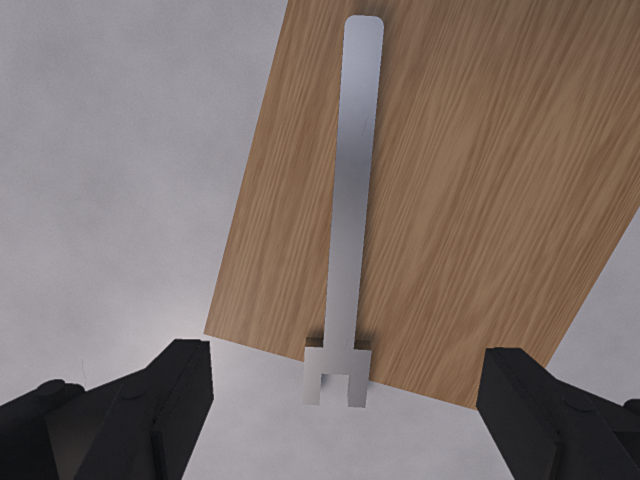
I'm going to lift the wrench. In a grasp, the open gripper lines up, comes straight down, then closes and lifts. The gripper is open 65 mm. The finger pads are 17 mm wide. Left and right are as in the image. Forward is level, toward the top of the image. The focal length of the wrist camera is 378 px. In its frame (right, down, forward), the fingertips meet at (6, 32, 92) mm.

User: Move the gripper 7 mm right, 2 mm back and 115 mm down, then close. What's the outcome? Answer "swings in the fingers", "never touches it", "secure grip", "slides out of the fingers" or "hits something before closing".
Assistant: never touches it
